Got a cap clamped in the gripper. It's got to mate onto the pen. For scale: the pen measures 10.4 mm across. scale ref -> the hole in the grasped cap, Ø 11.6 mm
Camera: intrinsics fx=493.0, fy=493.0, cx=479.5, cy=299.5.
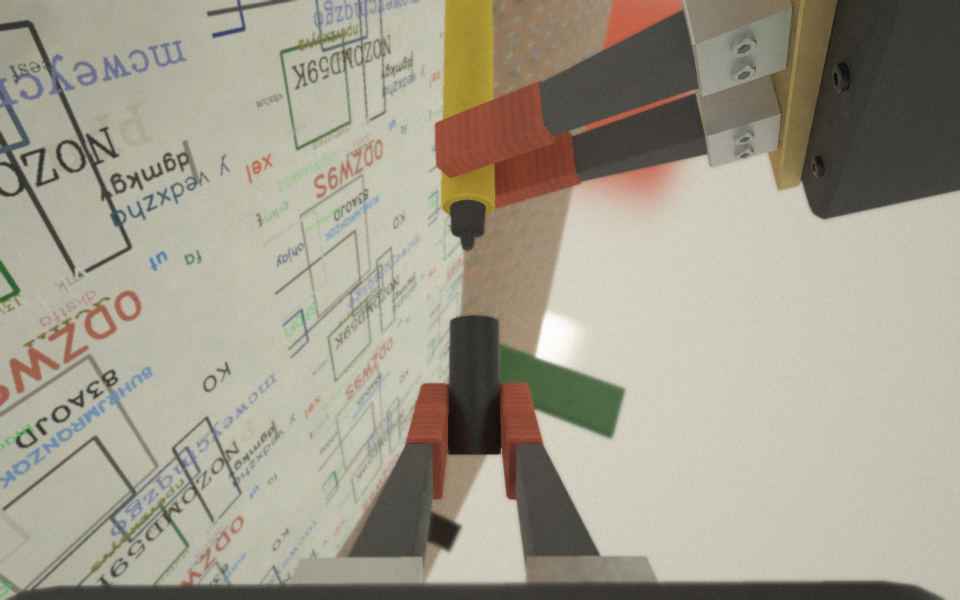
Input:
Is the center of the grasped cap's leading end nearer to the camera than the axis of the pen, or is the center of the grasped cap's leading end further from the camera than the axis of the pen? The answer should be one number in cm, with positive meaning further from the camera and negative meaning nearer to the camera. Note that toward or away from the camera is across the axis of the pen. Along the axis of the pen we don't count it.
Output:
0.29
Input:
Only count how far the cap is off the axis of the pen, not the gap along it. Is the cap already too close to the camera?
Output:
No
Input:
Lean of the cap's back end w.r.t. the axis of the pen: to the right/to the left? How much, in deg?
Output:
0 degrees
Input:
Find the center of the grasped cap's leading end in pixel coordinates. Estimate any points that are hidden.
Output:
(474, 321)
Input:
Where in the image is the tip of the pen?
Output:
(467, 248)
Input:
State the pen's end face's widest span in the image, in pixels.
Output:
11 px
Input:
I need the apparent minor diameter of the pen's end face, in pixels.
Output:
4 px
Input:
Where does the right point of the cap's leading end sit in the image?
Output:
(499, 321)
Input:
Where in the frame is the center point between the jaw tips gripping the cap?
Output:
(474, 407)
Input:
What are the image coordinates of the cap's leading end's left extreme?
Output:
(449, 320)
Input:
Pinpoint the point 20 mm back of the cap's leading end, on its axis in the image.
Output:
(474, 394)
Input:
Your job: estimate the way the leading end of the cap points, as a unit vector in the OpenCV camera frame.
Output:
[0.00, -0.96, 0.28]
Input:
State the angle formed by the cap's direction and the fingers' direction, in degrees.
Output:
61 degrees
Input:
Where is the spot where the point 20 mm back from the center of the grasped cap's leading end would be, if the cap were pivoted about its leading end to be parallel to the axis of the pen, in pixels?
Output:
(474, 394)
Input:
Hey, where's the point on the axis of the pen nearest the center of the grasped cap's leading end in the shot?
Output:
(467, 318)
